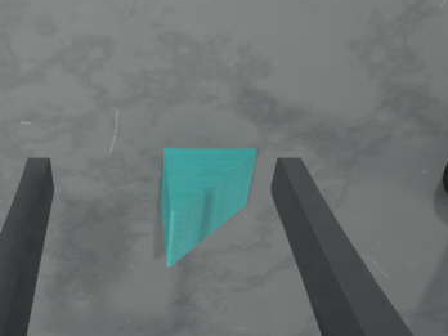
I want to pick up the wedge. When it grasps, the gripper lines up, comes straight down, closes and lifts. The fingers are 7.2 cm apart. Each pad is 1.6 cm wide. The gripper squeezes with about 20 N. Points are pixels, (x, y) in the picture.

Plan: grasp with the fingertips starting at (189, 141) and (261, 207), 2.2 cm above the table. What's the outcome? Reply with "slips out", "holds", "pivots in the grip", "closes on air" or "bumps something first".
slips out
